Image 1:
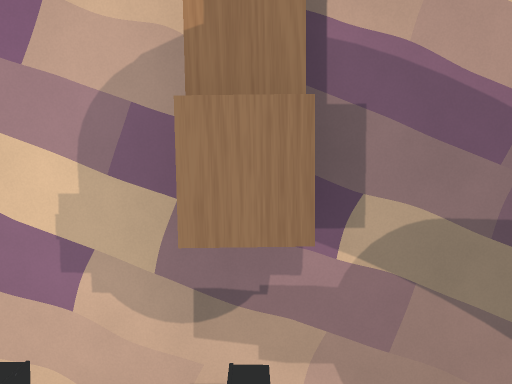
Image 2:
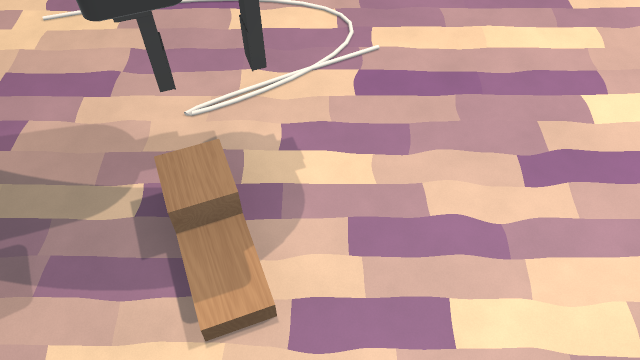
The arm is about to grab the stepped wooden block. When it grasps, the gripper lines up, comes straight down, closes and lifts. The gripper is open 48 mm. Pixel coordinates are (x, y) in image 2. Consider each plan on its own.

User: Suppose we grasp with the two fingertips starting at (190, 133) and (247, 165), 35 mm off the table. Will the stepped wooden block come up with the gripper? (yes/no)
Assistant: no

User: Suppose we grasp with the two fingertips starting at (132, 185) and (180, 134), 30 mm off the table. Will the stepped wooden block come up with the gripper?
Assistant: No.

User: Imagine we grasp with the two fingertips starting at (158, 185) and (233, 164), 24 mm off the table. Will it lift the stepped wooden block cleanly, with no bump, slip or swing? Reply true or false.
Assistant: true
